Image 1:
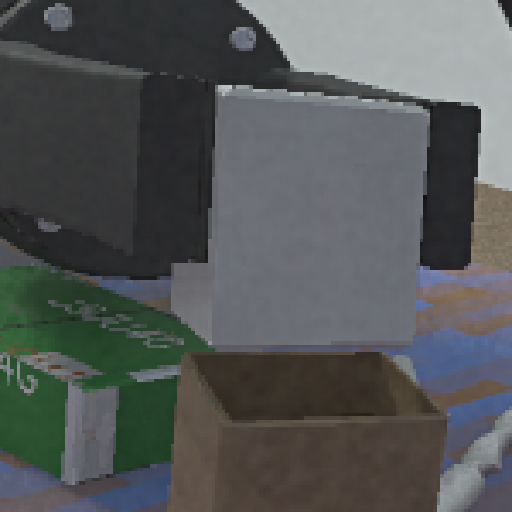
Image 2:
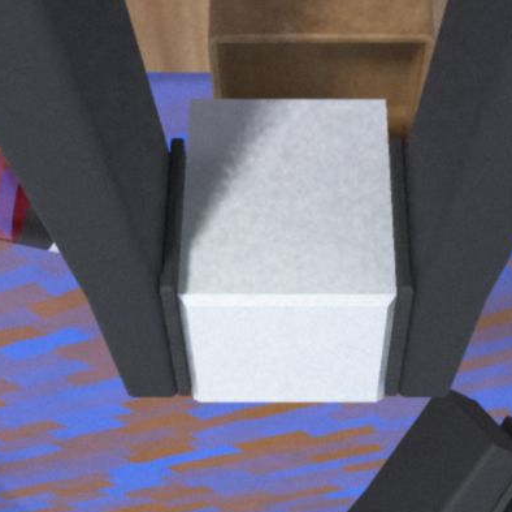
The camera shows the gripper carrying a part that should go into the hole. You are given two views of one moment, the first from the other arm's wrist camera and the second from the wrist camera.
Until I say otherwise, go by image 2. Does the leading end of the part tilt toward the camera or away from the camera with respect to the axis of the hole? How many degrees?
Away, 7 degrees
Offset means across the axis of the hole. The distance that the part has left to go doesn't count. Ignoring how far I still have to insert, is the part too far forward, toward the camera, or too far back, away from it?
It's too far back.
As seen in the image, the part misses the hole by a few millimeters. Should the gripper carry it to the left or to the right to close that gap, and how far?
To the right, 4.4 mm
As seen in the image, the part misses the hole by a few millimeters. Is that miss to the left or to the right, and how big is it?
To the left, 4.4 mm
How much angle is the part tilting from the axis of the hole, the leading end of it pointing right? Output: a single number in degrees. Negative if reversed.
0
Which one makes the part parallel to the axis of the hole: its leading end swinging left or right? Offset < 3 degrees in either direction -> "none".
none
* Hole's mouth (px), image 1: (313, 383)
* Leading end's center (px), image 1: (288, 333)
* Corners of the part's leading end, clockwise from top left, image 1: (178, 318), (349, 318), (402, 349), (216, 351)
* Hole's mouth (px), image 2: (319, 105)
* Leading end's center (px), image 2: (288, 157)
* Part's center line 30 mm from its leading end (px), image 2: (287, 342)
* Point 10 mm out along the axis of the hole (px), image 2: (320, 165)
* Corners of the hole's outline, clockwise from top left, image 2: (216, 42), (426, 42), (407, 159), (227, 160)
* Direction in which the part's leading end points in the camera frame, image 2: [0.00, -0.85, 0.52]
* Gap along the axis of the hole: 7.7 mm
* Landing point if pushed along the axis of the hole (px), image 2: (288, 111)
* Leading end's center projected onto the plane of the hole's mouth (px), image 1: (283, 387)
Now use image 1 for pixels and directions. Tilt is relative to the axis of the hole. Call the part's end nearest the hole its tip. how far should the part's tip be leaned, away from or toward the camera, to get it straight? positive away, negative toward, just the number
+6°
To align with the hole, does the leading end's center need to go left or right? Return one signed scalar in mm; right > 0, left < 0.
+3.8
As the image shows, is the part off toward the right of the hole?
No
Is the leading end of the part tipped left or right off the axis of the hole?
Right
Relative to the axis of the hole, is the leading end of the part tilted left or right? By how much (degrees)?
Right, 2 degrees
